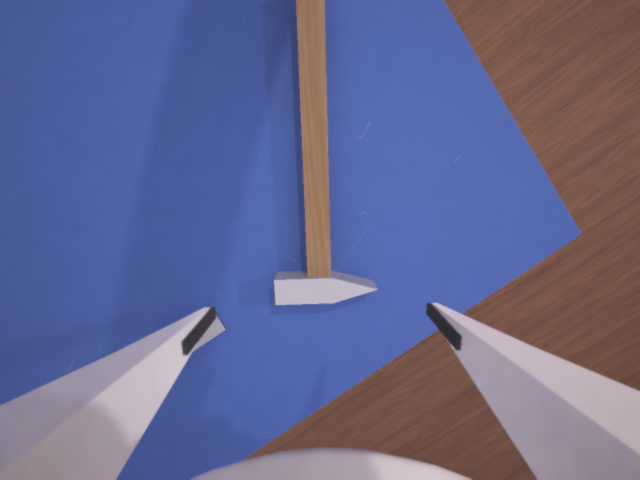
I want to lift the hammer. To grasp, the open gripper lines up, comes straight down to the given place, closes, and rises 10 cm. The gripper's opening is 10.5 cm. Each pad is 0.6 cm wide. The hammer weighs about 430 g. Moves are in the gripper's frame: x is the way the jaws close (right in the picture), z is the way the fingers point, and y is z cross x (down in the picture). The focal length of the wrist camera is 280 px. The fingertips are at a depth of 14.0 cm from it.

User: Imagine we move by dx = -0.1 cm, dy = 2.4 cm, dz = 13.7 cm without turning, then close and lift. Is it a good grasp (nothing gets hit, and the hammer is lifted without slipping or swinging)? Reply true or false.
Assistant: true

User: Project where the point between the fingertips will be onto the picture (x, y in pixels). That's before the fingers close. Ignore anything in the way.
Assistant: (319, 271)

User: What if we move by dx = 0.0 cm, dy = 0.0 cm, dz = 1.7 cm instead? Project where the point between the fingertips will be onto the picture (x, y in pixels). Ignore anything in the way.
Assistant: (320, 296)

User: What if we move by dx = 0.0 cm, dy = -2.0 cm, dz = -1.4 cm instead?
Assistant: (320, 282)

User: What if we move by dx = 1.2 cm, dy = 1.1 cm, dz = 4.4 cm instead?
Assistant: (338, 295)
